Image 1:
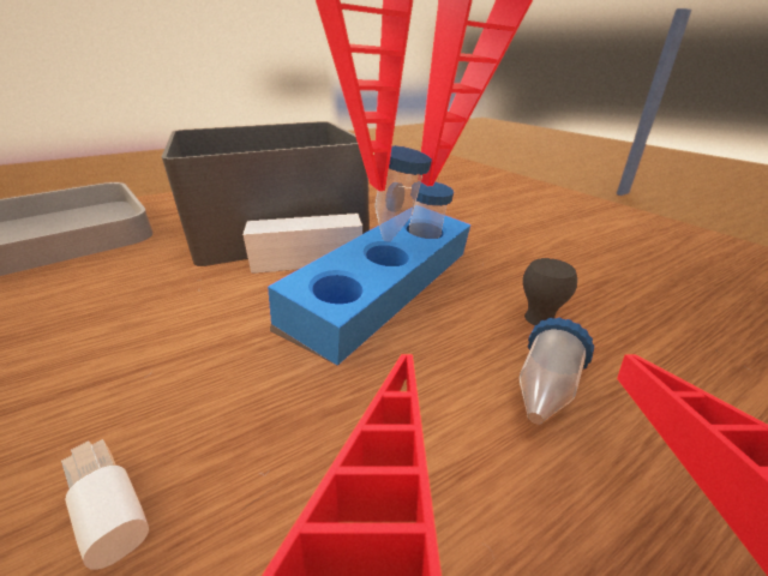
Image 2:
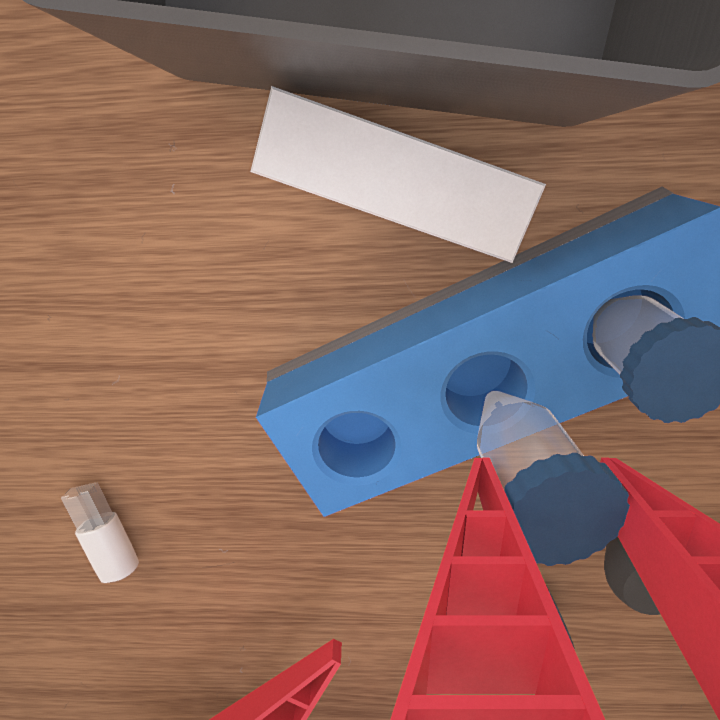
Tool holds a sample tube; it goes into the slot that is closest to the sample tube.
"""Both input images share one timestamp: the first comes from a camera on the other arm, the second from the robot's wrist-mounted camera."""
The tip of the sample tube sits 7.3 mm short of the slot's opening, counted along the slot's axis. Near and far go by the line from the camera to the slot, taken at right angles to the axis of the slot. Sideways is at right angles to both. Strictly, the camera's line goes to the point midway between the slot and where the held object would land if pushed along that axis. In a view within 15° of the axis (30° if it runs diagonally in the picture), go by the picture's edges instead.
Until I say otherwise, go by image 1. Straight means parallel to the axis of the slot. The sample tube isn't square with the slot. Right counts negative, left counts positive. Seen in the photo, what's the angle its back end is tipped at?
-5°
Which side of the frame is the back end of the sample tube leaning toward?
Right
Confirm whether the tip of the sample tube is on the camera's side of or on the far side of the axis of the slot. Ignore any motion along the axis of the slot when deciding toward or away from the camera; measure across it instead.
Far side
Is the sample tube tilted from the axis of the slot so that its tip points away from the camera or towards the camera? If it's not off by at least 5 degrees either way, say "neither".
neither
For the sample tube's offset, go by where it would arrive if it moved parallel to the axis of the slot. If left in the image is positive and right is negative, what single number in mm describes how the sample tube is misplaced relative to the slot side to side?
+1.5 mm
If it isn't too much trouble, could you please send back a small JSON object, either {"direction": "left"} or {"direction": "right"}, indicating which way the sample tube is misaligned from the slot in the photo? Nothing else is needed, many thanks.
{"direction": "left"}
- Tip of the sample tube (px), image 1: (386, 239)
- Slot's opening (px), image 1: (387, 253)
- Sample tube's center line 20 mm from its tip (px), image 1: (394, 206)
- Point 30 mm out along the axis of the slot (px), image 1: (394, 203)
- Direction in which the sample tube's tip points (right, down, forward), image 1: [-0.19, 0.80, 0.56]
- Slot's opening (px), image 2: (487, 394)
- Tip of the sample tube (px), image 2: (494, 398)
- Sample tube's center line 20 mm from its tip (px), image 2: (519, 440)
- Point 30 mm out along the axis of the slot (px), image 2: (514, 453)
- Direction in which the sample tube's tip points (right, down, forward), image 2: [-0.08, -0.46, 0.88]
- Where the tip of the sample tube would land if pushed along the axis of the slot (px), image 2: (488, 386)
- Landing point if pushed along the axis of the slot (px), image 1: (385, 250)
